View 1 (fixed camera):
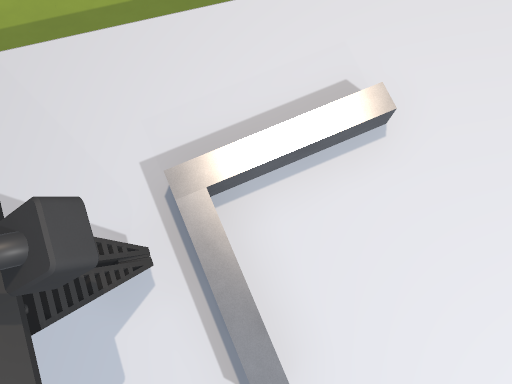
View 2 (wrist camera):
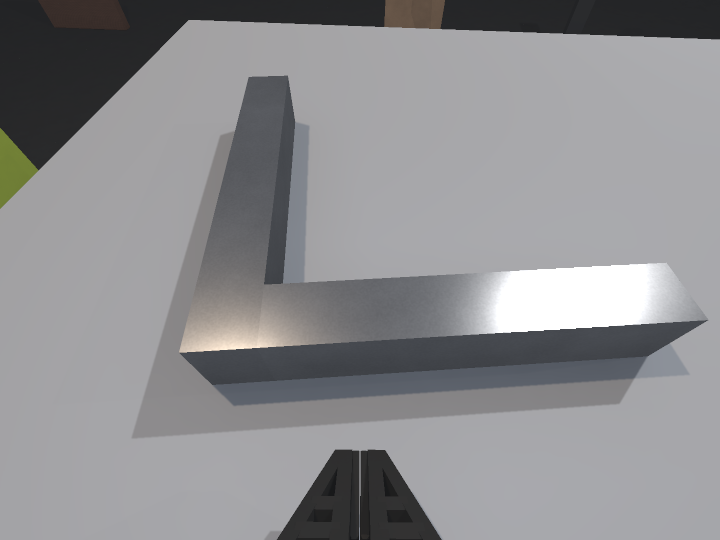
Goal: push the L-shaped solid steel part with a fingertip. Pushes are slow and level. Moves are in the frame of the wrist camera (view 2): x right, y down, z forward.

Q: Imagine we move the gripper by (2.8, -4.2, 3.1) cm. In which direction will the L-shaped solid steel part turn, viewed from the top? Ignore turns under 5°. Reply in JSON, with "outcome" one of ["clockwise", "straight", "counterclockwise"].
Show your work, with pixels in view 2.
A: The push goes from (359, 477) to (442, 300).
In view 2, it goes mostly up.
The center of mass is at (339, 243). Projected to the push's height, it's at (338, 233).
The push's line passes right of the center of mass.
Pushing up, right of the center of mass, turns it counterclockwise.
Answer: {"outcome": "counterclockwise"}

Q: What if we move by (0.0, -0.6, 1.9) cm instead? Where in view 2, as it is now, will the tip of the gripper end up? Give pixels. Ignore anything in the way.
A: (359, 421)

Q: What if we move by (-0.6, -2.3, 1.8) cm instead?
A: (340, 366)
